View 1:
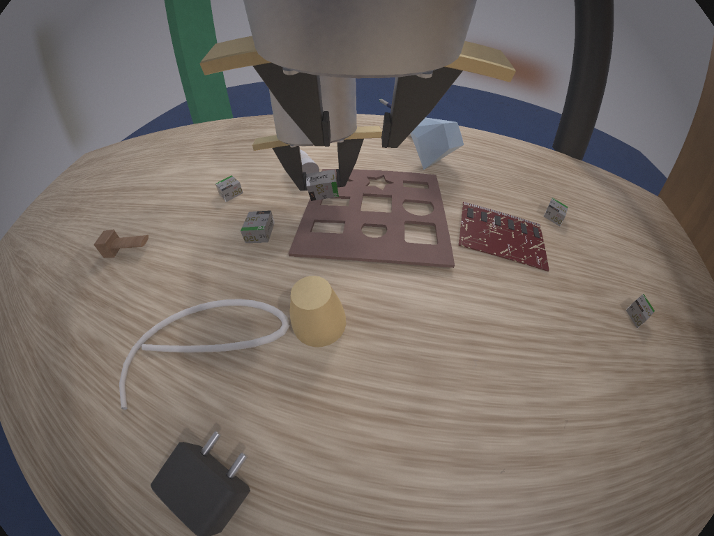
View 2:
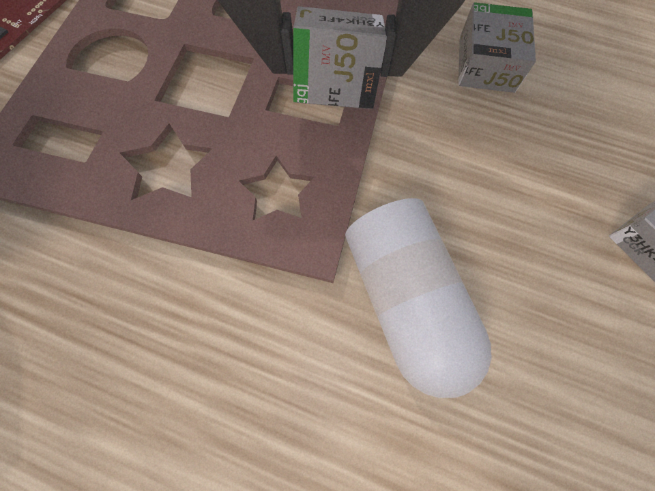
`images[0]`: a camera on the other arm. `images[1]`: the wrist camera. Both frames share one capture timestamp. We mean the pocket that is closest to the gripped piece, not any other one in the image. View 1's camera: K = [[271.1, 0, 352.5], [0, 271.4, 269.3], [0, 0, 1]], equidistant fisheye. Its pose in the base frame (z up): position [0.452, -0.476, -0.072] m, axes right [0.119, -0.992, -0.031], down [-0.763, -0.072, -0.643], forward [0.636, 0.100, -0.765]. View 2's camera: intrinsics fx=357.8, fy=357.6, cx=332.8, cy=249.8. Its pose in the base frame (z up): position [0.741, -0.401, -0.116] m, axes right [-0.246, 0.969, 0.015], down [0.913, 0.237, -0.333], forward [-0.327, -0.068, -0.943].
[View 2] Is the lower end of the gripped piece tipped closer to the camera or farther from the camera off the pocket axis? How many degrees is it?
18° closer
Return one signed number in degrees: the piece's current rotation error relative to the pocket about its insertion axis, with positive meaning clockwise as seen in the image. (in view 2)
-13
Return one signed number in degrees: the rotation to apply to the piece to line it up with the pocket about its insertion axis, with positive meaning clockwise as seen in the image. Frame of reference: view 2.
13
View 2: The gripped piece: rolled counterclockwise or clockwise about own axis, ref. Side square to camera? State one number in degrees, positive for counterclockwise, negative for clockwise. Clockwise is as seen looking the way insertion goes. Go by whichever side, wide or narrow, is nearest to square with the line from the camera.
3
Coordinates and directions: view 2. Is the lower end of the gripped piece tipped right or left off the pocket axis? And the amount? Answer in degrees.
5° left
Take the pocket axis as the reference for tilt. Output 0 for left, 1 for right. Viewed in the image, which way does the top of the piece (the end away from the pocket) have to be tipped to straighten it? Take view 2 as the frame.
0
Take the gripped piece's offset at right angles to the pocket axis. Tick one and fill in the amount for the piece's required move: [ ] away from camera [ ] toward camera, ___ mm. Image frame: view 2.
Away from camera, 4.2 mm
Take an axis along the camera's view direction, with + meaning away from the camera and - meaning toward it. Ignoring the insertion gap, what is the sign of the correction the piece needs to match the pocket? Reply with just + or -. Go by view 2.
+
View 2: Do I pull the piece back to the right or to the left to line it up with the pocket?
left
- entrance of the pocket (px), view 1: (335,200)
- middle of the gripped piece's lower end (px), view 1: (324,192)
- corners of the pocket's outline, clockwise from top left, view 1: (323,195), (350,196), (348,206), (319,205)
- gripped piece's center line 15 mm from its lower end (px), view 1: (321,182)
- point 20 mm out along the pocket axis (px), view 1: (333,182)
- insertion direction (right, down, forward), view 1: [0.03, 0.64, 0.77]
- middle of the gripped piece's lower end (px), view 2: (333,94)
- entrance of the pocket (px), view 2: (307,100)
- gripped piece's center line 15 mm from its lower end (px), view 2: (338,46)
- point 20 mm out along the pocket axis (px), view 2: (303,52)
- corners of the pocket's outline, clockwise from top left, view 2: (278,76), (348,91), (338,126), (265,110)
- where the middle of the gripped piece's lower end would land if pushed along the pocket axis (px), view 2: (333,110)
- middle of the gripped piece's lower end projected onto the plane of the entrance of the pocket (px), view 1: (325,199)
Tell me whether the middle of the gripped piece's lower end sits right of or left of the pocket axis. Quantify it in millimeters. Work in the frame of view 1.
9.1 mm left
